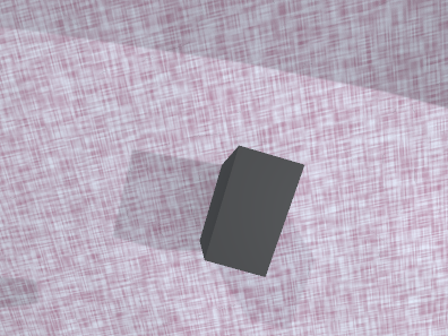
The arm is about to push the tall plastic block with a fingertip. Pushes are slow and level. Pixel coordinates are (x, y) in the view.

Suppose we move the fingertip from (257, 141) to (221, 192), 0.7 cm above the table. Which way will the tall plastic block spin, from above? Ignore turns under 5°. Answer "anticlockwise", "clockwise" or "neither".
anticlockwise
